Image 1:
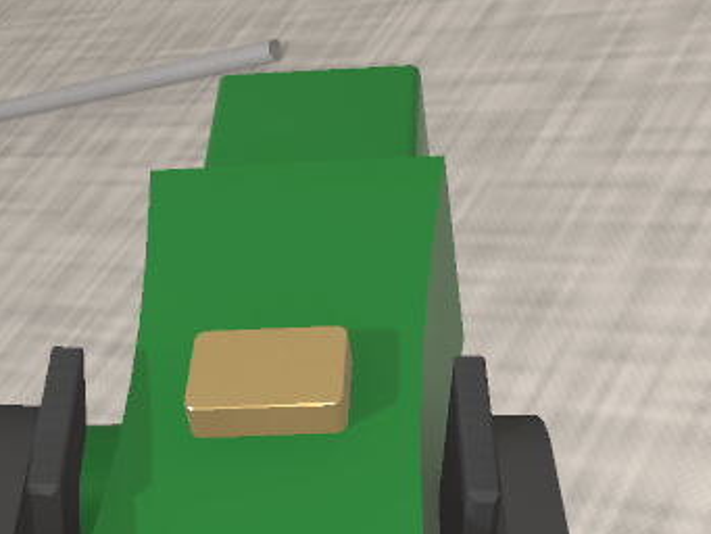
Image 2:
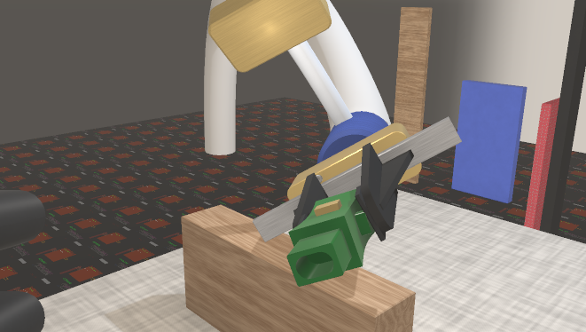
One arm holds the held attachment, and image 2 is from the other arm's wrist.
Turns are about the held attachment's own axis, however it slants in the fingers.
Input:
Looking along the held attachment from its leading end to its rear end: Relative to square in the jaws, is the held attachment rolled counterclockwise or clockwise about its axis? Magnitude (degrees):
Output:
9° clockwise
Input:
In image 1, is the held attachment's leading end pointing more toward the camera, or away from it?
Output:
Away
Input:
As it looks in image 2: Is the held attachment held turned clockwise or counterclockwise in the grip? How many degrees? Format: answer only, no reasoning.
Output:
9° clockwise
